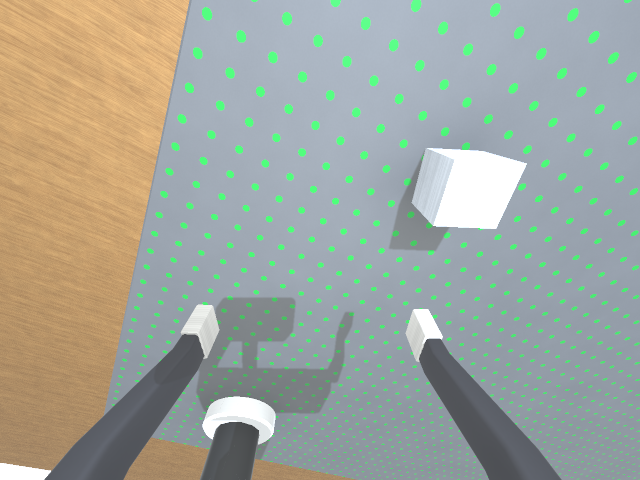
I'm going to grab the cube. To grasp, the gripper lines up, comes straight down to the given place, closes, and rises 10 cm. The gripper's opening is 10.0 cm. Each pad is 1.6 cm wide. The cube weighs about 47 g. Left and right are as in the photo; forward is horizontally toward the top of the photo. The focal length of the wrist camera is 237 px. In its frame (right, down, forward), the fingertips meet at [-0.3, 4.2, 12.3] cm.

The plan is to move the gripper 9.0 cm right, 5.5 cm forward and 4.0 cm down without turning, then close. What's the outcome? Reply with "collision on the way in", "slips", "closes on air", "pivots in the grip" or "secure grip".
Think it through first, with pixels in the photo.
Open fingertips: [387, 189] and [566, 194]
Their height above the table: 3.4 cm
Way in: clear.
The fingers overlap it by 0.3 cm from their tips.
Width at the pads: 3.6 cm
Once gripped, the pads press on it head-on.
Weight: about 47 g
Center of mass: [459, 186], 0.2 cm horizontally from the middle of where it's gripped
The pads can hold that.
Answer: secure grip

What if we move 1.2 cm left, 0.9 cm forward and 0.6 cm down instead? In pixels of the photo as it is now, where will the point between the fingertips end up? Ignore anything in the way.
[291, 299]

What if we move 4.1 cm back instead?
[314, 366]

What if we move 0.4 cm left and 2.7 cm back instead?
[306, 352]

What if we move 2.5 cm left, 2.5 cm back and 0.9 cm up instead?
[267, 364]

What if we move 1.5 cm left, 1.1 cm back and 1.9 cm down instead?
[290, 308]

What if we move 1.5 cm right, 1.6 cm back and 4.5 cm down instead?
[336, 285]

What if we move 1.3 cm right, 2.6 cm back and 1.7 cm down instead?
[335, 327]

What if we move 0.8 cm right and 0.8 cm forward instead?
[329, 308]
